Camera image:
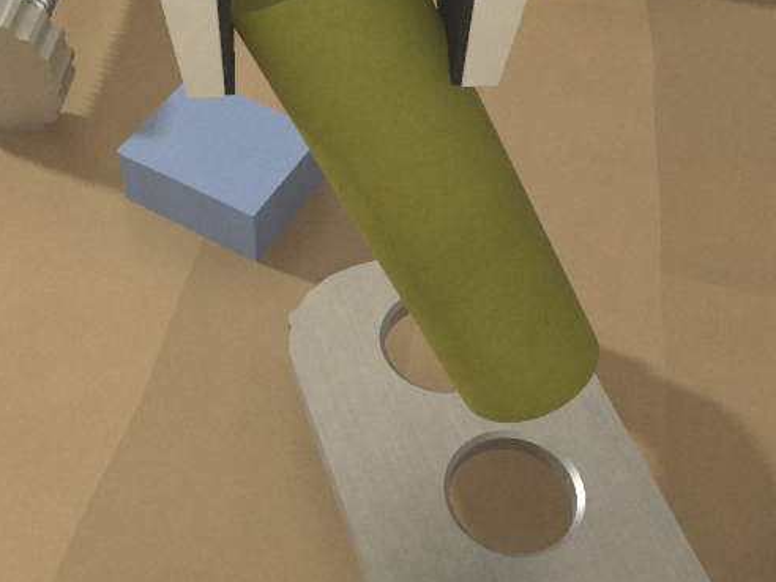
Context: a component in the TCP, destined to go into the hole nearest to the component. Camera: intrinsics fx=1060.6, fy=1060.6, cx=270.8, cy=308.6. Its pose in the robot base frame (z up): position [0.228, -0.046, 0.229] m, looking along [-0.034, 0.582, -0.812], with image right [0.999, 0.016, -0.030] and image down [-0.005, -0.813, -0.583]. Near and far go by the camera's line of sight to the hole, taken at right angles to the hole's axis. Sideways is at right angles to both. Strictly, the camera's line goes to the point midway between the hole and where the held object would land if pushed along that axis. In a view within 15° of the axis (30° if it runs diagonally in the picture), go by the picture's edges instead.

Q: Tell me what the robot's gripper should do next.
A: Tilt the component's top 31.8° right and 3.2° to the near side, pivoting on its bottom. Shift the component 4 mm right and 1 mm to the near side. Then push it straight in.

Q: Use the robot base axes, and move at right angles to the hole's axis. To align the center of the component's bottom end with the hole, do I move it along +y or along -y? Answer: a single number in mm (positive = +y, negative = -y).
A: -3

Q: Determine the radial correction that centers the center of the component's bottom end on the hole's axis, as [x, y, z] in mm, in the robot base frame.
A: [3.3, -2.8, 0.0]

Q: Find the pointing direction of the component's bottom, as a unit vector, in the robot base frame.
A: [0.47, -0.24, -0.85]

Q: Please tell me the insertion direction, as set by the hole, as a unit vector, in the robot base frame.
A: [0.00, 0.00, -1.00]
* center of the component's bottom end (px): [527, 366]
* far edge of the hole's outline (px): [530, 439]
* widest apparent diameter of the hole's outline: 132 px
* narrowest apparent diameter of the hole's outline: 112 px
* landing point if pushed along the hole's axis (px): [493, 477]
